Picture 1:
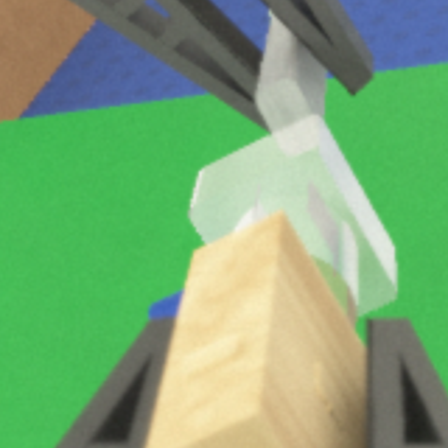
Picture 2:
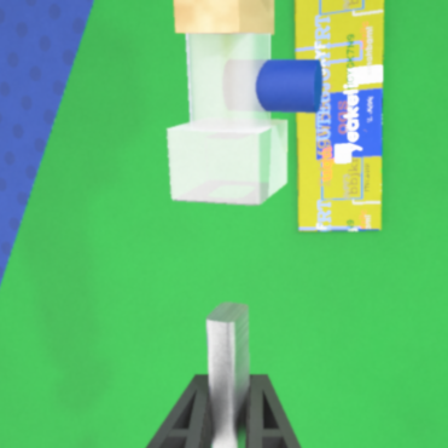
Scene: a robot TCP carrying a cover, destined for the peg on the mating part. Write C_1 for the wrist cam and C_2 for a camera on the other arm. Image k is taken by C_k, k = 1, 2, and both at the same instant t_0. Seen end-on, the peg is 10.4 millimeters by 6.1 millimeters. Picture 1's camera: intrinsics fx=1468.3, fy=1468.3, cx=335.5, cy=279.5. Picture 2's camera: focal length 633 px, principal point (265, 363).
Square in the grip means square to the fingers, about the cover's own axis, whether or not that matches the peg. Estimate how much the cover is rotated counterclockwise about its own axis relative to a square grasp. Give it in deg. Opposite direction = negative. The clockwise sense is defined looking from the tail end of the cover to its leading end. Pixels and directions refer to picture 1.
+28
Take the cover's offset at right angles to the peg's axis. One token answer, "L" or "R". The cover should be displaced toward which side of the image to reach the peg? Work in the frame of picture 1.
L
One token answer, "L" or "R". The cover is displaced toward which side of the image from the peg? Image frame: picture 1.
R
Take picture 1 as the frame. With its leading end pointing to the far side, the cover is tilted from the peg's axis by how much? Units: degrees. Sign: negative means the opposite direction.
0
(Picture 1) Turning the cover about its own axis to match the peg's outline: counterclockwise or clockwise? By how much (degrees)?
2° clockwise
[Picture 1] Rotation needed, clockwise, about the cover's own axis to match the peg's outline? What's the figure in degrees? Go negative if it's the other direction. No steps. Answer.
+2
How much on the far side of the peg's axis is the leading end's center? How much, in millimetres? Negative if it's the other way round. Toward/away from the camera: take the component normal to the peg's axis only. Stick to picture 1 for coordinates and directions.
+4
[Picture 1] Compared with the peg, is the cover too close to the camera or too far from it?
Too far
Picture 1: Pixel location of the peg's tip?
(289, 117)
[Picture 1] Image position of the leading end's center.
(298, 212)
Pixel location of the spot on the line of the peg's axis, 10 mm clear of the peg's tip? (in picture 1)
(285, 144)
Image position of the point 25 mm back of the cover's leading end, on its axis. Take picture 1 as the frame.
(289, 307)
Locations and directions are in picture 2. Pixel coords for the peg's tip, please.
(227, 312)
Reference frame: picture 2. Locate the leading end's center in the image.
(232, 191)
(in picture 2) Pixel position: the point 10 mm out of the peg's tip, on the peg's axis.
(226, 263)
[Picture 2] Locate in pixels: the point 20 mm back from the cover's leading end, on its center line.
(229, 74)
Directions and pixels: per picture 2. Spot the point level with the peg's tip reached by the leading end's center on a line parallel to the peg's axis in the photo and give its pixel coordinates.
(234, 304)
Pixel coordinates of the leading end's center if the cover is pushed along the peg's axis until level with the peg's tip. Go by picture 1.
(304, 145)
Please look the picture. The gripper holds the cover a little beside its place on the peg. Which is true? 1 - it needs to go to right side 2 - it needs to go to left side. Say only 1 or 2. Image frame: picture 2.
2
